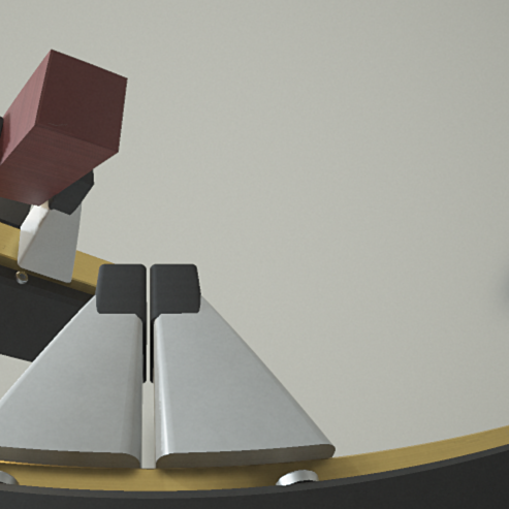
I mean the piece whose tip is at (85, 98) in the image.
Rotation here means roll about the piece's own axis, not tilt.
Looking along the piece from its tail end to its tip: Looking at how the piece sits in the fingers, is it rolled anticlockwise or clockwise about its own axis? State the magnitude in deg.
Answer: 7° clockwise
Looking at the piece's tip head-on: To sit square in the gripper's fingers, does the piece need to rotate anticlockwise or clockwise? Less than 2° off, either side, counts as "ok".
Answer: clockwise
